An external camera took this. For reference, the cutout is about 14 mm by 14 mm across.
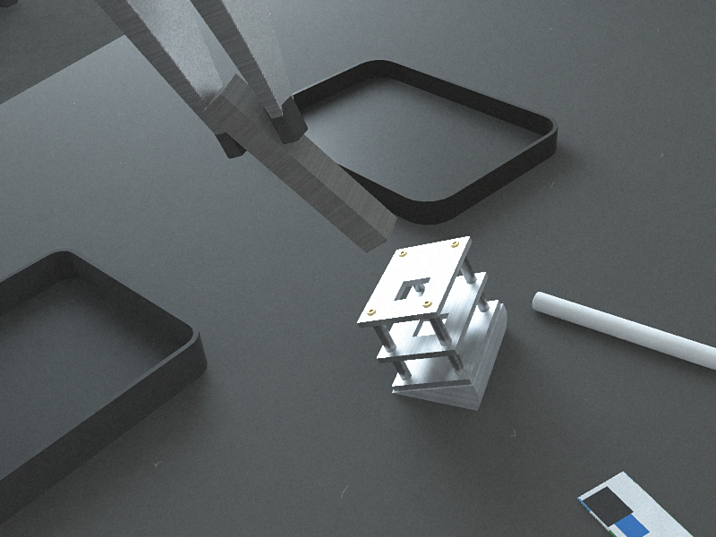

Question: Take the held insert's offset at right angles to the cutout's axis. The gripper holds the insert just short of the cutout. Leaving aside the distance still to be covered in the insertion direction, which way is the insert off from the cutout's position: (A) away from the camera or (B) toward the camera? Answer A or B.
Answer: B
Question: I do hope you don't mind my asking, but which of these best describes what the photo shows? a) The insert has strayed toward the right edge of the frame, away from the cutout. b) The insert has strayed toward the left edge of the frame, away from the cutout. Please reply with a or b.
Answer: b
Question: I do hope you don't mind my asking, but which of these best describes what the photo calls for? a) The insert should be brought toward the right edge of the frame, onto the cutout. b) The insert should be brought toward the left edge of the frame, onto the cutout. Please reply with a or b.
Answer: a
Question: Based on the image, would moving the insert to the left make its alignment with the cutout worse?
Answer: Yes
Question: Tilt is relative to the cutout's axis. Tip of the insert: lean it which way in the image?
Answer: Left
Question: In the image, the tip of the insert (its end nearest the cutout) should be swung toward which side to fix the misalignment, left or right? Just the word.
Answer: left
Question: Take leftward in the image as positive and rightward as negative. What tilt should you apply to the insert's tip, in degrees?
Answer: 21°
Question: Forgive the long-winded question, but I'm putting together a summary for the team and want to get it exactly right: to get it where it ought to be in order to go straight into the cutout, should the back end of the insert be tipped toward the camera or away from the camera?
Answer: Toward
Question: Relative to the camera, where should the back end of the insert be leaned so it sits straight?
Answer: Toward the camera
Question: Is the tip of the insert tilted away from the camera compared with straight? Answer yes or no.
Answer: no
